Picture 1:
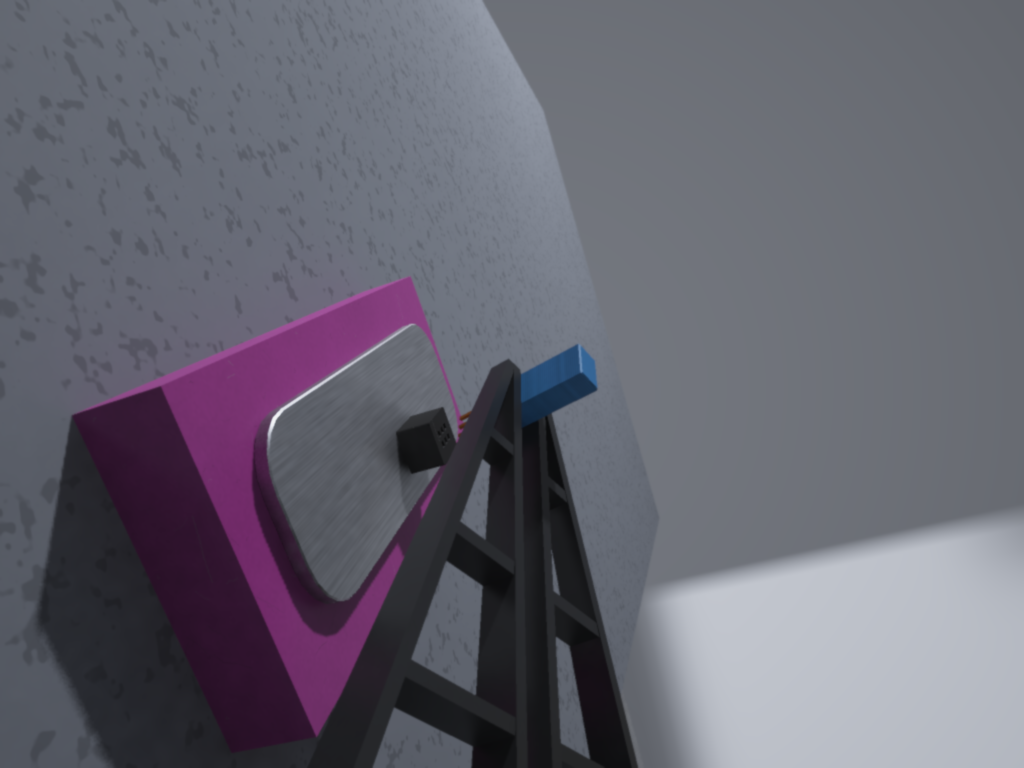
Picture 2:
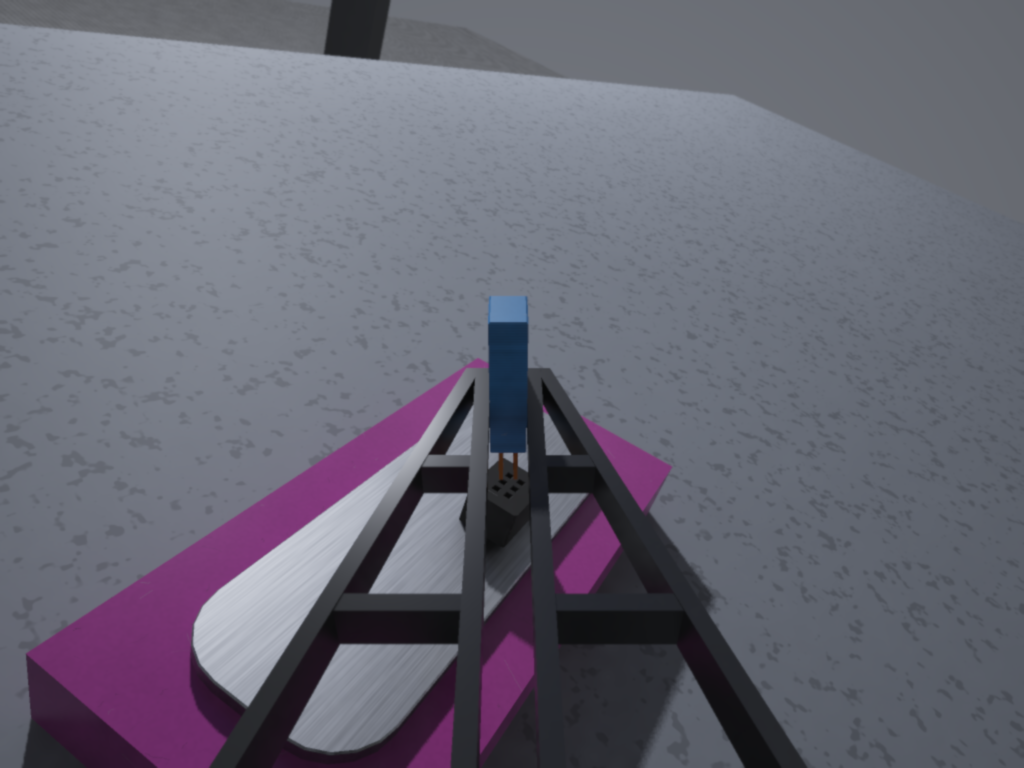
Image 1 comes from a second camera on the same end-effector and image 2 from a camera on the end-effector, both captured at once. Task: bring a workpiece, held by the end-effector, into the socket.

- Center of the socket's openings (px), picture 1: (444, 435)
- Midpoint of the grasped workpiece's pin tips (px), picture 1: (463, 430)
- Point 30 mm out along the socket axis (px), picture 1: (571, 399)
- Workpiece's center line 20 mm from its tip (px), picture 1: (537, 392)
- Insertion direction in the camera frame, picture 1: [-0.93, 0.27, 0.23]
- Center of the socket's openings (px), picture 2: (508, 485)
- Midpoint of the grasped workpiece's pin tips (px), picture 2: (508, 468)
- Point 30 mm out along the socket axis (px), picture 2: (560, 351)
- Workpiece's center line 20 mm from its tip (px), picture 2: (508, 376)
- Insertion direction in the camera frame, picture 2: [-0.28, 0.80, 0.52]
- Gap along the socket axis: 5.5 mm
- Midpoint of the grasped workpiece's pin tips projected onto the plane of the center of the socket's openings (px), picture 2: (499, 491)
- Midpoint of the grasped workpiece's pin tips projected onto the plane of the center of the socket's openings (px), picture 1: (440, 437)
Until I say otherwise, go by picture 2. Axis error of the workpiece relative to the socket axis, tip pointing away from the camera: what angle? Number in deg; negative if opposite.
6
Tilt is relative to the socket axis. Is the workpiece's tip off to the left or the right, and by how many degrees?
The right, 15°
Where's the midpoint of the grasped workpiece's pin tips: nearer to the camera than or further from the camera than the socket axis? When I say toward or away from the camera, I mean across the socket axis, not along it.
Nearer
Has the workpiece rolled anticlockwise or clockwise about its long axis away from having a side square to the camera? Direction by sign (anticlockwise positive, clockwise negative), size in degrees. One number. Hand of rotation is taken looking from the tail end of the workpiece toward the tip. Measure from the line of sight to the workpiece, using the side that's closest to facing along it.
0
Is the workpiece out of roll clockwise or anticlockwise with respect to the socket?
Anticlockwise
